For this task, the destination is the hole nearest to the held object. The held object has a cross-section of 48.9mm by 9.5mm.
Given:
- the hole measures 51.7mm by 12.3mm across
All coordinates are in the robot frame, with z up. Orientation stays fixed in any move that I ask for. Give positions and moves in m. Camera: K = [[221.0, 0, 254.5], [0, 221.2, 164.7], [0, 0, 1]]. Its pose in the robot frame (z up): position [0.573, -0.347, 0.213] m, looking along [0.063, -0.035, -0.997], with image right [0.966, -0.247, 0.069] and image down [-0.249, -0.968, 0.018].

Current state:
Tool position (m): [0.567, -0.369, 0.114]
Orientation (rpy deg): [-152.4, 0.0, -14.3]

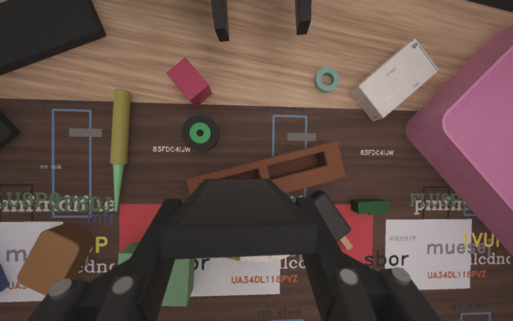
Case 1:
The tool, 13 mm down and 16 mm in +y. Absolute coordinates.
[0.567, -0.353, 0.101]
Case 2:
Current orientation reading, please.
[-152.4, 0.0, -14.3]
